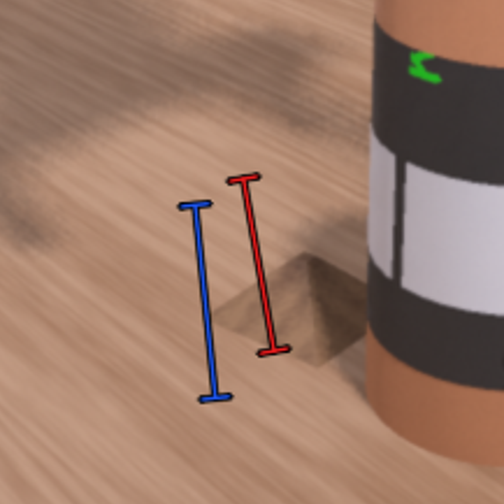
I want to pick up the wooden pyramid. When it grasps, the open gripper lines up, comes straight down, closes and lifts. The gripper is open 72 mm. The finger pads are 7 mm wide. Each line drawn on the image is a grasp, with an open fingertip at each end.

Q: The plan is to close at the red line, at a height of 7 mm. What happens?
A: It slips out of the fingers as they lift.
